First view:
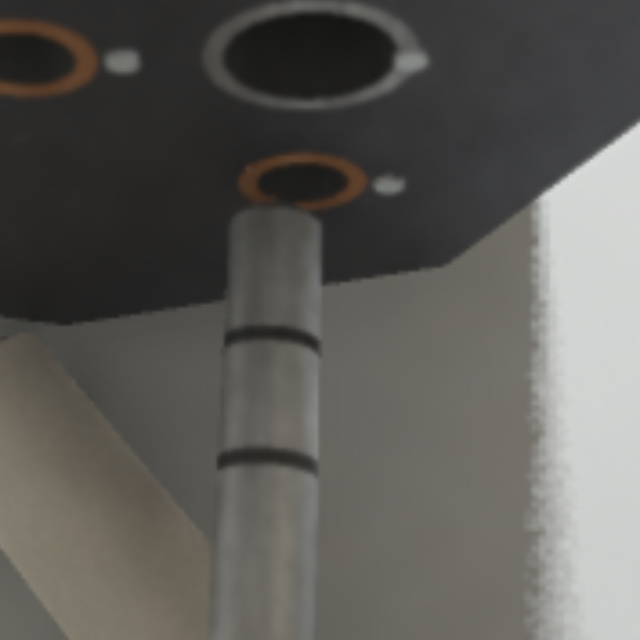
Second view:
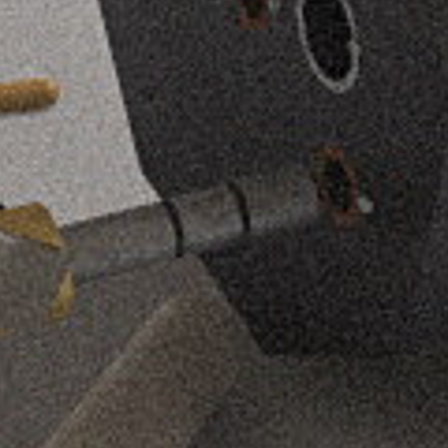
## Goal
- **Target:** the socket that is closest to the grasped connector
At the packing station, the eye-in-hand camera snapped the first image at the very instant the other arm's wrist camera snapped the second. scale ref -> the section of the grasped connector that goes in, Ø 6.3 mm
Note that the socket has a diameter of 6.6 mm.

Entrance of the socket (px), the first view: (302, 182)
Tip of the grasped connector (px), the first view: (276, 213)
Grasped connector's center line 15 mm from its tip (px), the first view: (268, 436)
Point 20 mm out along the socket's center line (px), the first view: (313, 484)
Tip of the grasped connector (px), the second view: (314, 192)
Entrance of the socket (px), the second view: (337, 185)
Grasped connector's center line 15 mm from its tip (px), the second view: (185, 225)
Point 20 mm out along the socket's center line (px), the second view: (169, 232)
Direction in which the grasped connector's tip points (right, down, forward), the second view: [0.86, -0.19, 0.47]
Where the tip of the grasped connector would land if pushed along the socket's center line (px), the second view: (329, 188)
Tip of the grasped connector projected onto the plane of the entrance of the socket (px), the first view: (275, 188)
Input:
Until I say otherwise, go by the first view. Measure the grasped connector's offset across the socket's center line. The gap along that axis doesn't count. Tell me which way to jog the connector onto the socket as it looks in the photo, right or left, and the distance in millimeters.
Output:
Right, 1.9 millimeters
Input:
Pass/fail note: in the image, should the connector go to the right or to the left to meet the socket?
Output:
To the right
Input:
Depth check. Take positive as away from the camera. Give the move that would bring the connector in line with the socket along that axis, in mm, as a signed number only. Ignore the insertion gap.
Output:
-0.9
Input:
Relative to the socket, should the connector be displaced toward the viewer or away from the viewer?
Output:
Toward the viewer
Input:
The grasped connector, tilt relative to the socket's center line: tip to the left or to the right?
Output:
Right
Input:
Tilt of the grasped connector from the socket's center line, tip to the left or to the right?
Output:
Right
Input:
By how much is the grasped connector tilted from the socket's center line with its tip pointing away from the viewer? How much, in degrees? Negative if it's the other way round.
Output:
0
